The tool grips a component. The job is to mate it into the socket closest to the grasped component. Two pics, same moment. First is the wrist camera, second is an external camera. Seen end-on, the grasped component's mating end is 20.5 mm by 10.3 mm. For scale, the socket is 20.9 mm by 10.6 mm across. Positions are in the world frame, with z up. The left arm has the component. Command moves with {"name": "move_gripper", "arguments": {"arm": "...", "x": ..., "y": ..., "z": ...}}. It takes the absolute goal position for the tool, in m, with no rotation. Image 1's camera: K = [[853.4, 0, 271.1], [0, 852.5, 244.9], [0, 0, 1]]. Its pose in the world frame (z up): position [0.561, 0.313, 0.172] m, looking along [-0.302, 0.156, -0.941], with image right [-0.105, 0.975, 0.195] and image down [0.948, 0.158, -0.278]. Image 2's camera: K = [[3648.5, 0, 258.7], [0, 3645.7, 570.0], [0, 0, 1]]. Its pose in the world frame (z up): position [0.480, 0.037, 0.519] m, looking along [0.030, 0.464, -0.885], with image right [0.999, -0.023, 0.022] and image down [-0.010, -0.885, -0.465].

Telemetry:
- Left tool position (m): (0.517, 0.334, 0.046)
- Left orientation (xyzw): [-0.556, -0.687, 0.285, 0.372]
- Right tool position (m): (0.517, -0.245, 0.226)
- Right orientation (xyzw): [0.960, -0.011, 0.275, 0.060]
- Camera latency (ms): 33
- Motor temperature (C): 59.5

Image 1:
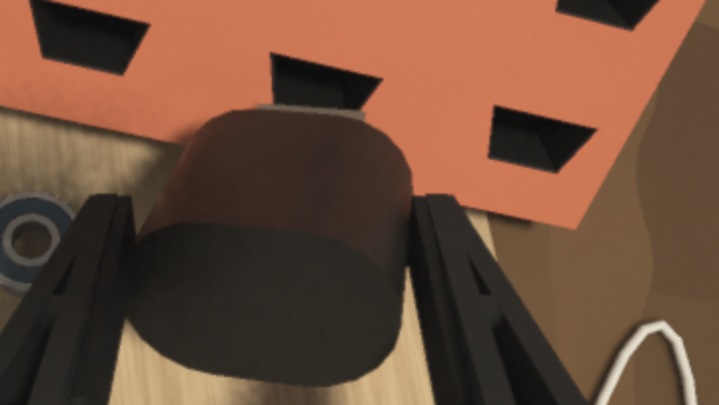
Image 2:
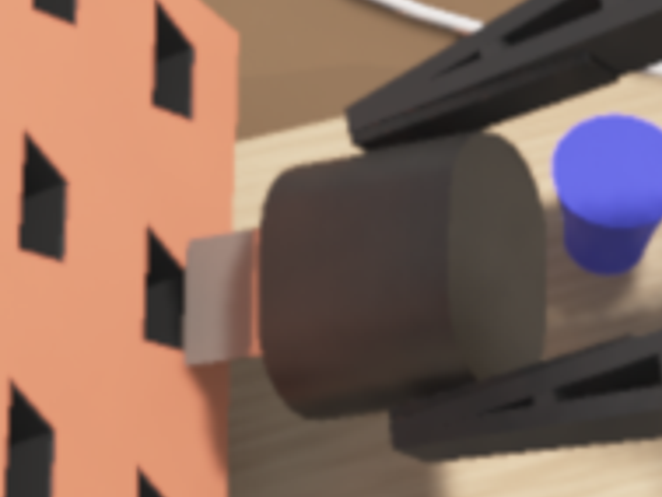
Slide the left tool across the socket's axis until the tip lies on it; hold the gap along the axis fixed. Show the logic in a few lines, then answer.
Now at (0.517, 0.334, 0.046)
Move by (-0.004, 0.000, 0.006)
x: 0.517 - 0.004 = 0.513
y: 0.334 + 0.000 = 0.334
z: 0.046 + 0.006 = 0.052
So: {"name": "move_gripper", "arguments": {"arm": "left", "x": 0.513, "y": 0.334, "z": 0.052}}
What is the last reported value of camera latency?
33 ms
